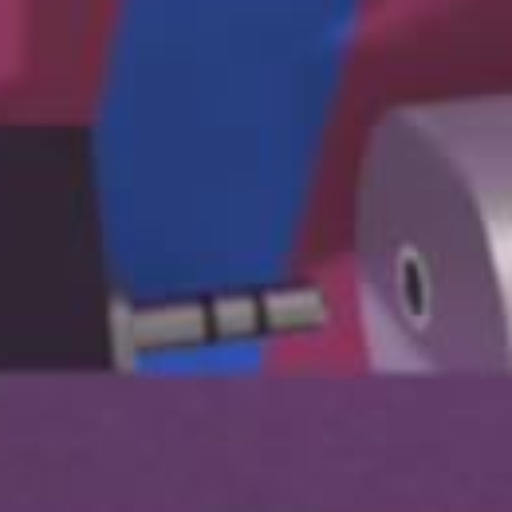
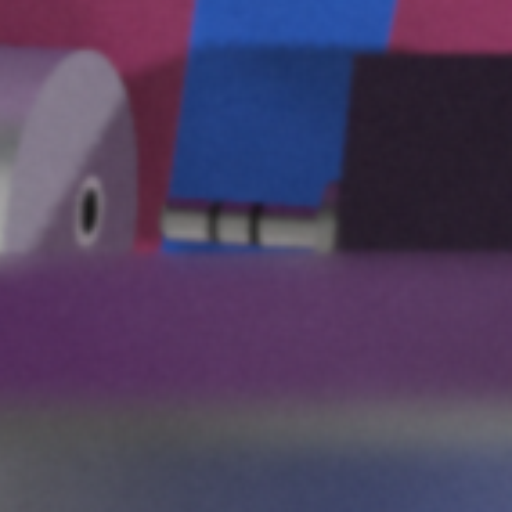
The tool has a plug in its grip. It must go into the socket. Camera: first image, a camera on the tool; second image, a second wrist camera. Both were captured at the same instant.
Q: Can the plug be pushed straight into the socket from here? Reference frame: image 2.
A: Yes. It's lined up and straight, so guide it straight in.
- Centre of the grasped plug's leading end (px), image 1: (320, 302)
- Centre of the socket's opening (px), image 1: (413, 287)
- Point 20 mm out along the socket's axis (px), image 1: (131, 326)
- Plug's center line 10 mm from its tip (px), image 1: (178, 321)
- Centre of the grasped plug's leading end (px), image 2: (165, 217)
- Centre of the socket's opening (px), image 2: (88, 211)
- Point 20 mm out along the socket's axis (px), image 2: (319, 227)
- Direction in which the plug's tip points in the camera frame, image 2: [-0.98, -0.04, 0.18]
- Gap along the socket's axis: 7 mm
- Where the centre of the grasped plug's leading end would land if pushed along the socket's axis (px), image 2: (88, 212)
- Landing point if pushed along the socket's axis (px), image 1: (414, 289)
